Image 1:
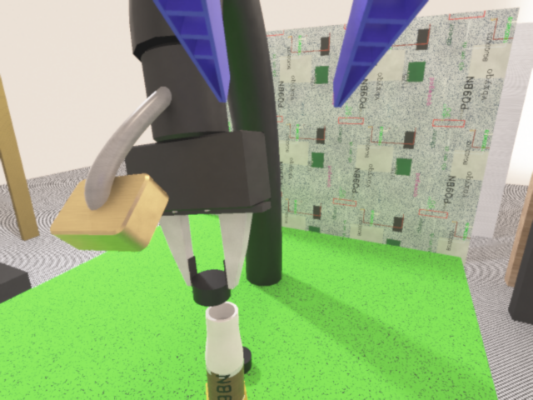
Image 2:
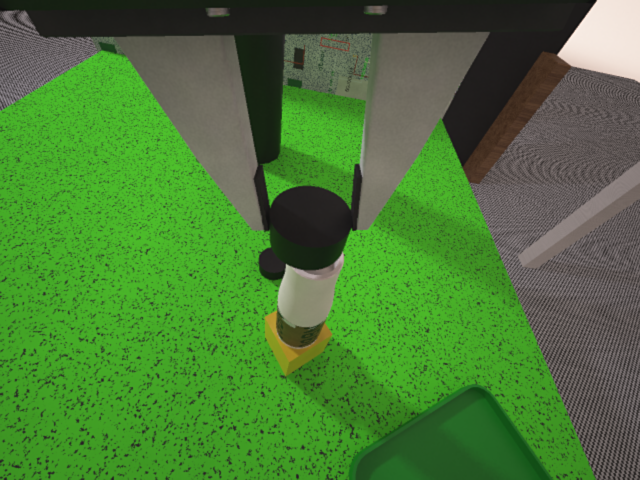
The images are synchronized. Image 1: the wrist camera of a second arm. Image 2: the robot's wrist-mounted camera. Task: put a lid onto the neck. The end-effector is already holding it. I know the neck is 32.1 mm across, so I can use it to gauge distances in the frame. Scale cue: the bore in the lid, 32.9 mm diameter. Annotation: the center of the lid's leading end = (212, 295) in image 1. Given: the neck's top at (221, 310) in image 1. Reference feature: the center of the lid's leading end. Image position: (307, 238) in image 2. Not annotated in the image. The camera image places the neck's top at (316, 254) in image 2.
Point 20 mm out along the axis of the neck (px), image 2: (321, 231)
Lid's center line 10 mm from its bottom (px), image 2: (309, 225)
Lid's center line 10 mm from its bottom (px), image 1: (211, 286)
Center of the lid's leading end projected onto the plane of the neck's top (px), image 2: (303, 260)
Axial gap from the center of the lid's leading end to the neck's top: 19.4 mm
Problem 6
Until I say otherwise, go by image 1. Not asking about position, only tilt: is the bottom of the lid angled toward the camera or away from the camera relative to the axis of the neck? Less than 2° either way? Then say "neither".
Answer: neither
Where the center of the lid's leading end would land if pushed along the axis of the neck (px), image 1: (213, 312)
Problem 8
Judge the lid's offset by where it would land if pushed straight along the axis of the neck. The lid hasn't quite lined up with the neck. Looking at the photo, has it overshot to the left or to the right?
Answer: It has overshot to the left.
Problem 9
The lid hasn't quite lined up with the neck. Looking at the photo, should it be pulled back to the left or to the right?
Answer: It should be pulled back to the right.
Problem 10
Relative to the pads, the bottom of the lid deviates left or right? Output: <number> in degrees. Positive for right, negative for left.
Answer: -9
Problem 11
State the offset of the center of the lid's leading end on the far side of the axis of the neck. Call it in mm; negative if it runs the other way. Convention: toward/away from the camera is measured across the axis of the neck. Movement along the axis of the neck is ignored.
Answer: -0.4
